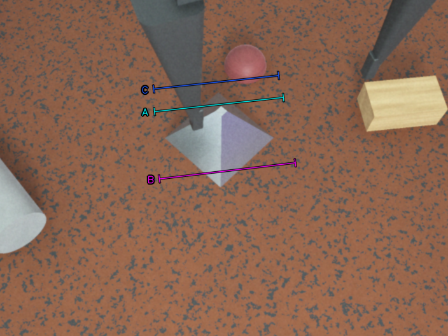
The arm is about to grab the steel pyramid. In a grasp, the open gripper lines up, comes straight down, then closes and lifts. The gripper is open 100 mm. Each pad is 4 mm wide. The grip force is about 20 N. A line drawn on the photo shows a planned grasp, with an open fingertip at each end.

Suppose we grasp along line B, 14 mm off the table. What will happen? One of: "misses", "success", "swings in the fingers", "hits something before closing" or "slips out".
misses
